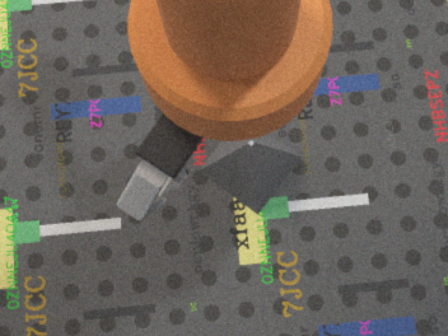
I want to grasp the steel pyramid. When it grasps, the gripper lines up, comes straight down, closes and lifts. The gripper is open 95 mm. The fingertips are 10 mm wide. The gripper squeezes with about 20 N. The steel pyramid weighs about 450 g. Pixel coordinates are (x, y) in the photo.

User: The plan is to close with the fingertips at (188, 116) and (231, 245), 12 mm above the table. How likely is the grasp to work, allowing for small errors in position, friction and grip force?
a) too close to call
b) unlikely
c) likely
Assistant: b
